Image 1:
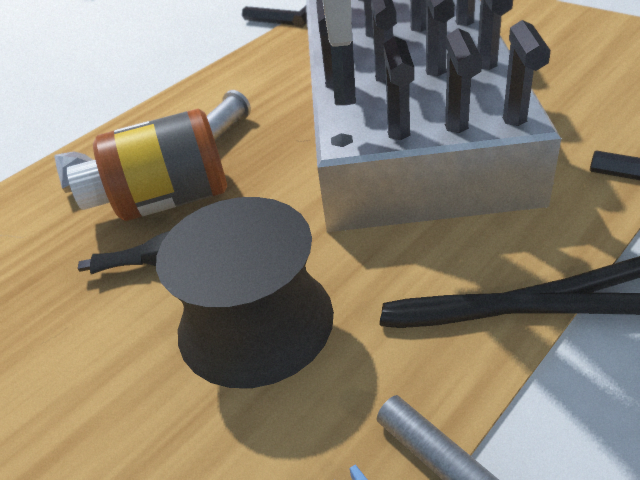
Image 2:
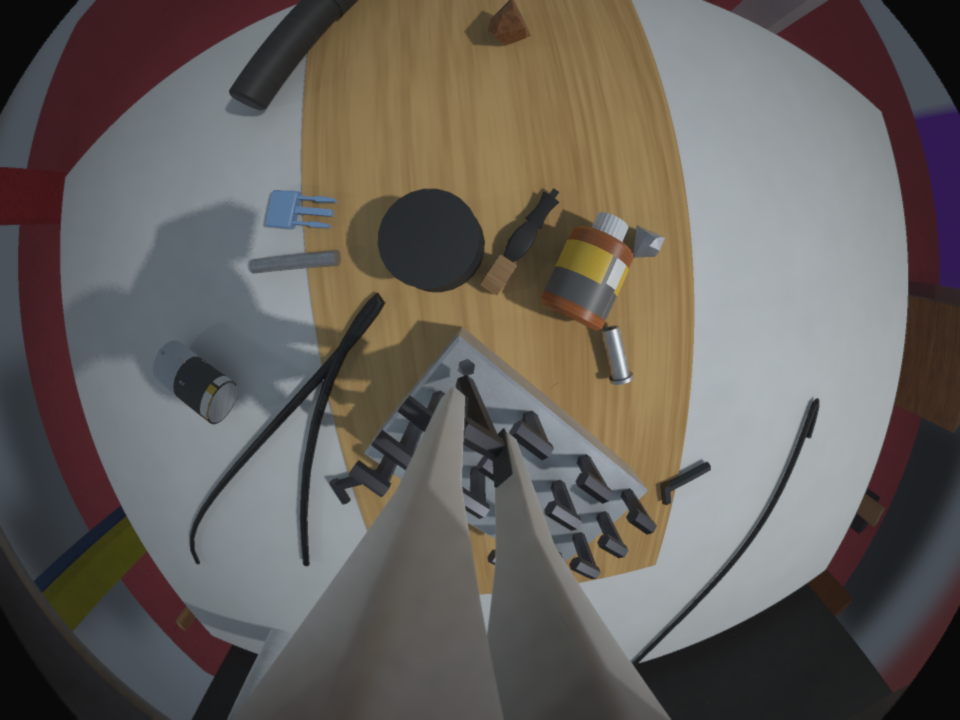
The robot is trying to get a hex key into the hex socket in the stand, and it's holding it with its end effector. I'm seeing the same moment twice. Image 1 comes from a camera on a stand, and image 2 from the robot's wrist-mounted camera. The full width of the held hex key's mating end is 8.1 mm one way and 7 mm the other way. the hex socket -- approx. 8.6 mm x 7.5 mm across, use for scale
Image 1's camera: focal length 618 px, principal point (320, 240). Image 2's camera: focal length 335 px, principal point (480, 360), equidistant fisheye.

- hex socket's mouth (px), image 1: (341, 140)
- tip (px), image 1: (345, 103)
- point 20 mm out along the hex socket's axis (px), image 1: (336, 88)
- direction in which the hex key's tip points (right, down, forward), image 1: [0.08, 0.92, 0.37]
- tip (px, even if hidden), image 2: (464, 382)
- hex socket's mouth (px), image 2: (466, 367)
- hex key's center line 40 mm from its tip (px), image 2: (489, 447)
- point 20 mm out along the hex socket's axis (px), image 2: (464, 380)
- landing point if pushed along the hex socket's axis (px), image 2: (465, 373)
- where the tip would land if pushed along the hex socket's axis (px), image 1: (348, 136)
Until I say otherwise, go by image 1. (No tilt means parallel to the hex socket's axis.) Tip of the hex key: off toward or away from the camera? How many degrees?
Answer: Toward, 21°
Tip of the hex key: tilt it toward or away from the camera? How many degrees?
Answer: Away, 21°
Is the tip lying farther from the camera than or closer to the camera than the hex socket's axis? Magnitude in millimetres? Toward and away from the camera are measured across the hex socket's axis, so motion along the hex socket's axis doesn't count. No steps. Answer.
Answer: farther, 1.5 mm
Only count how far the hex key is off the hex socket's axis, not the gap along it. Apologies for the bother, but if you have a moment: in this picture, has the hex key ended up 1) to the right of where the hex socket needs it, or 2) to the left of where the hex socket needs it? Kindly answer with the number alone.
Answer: 1
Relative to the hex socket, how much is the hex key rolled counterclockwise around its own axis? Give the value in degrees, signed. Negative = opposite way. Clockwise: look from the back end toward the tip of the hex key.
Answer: -3
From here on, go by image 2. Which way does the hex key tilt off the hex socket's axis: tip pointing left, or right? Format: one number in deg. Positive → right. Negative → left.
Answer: -16
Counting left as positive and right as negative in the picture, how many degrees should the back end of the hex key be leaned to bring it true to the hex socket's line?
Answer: 16°
